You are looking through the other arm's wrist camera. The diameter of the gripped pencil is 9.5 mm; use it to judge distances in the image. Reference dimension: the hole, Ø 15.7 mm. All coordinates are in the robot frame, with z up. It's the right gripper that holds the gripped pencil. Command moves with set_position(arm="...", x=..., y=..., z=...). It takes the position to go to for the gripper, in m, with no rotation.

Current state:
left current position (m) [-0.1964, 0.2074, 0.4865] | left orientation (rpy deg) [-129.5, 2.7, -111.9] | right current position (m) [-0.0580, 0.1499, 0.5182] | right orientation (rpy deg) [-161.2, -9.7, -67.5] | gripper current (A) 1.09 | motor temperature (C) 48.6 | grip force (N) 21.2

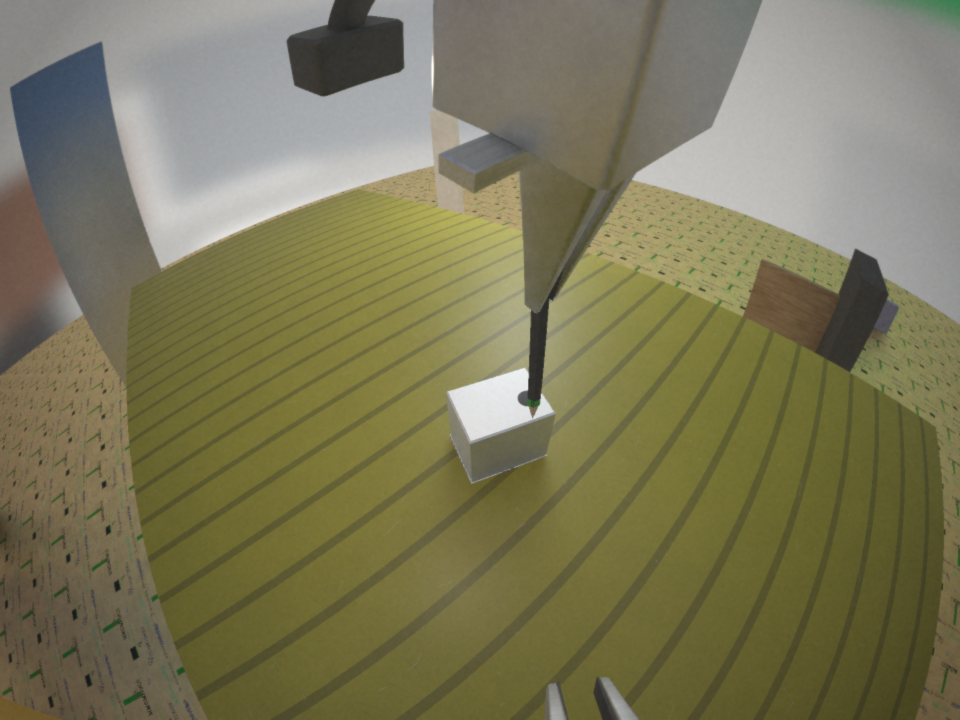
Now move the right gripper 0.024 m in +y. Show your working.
Now at [-0.0580, 0.1499, 0.5182]
Move by [0.0000, 0.0240, 0.0000]
x: -0.0580 + 0.0000 = -0.0580
y: 0.1499 + 0.0240 = 0.1739
z: 0.5182 + 0.0000 = 0.5182
=> set_position(arm="right", x=-0.0580, y=0.1739, z=0.5182)
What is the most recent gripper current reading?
1.09 A
